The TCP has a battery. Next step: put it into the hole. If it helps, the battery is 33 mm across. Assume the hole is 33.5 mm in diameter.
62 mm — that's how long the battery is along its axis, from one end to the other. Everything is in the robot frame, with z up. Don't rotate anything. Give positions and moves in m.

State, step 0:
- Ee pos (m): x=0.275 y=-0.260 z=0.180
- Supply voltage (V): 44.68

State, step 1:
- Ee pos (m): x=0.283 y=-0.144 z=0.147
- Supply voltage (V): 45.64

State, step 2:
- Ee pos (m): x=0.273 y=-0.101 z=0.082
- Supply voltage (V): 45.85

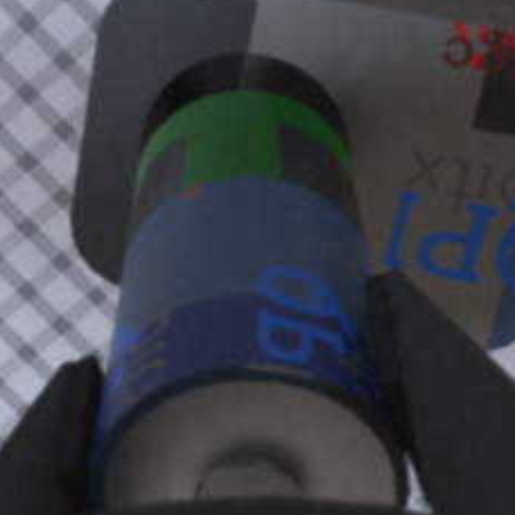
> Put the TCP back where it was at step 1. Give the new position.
x=0.283 y=-0.144 z=0.147
